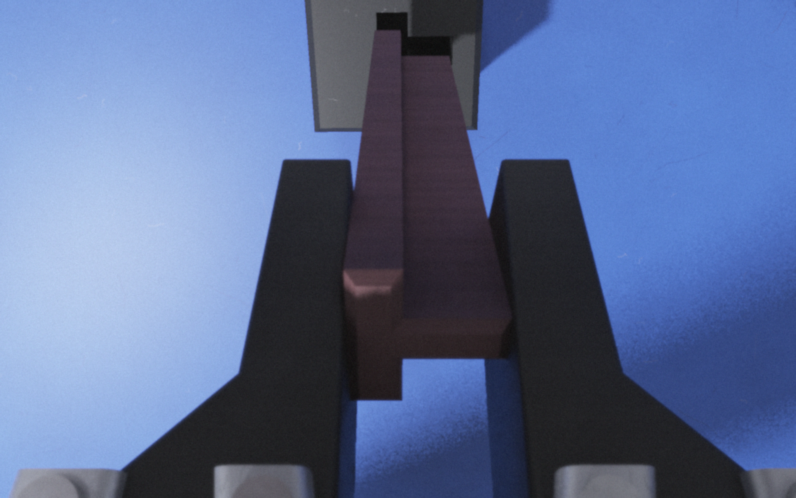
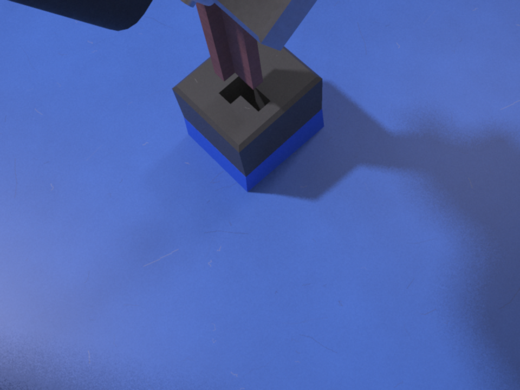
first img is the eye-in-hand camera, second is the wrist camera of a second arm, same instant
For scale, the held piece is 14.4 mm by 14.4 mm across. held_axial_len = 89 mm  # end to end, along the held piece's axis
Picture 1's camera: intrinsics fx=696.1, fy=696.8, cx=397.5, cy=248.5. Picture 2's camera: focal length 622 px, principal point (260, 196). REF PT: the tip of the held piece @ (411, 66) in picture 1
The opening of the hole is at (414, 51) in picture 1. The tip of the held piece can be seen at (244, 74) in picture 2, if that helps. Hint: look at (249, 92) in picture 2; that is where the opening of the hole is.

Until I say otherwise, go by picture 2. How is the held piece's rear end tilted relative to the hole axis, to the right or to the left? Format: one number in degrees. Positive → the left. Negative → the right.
-0.1

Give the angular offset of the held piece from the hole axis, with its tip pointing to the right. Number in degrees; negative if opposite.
-0.1

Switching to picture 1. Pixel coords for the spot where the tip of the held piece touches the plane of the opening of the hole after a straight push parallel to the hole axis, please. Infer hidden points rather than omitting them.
(411, 51)

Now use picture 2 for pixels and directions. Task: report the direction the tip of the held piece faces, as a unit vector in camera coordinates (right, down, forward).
[0.08, 0.35, 0.93]

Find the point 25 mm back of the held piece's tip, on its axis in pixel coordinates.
(235, 30)

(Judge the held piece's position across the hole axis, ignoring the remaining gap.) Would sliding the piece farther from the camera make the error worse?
Yes

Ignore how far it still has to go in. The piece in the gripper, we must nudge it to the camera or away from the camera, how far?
To the camera, 0.7 mm.

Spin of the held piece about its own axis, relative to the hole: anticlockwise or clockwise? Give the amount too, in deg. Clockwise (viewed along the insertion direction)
Clockwise, 0.8 deg

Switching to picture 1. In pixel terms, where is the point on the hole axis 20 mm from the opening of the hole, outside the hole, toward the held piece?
(417, 78)

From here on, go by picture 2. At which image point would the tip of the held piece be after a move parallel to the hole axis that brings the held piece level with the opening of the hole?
(247, 91)

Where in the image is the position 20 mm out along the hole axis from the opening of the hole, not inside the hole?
(243, 62)

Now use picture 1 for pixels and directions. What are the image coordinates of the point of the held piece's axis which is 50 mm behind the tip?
(418, 166)

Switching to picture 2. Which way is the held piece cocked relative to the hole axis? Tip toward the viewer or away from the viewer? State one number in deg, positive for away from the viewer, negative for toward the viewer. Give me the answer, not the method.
-0.1
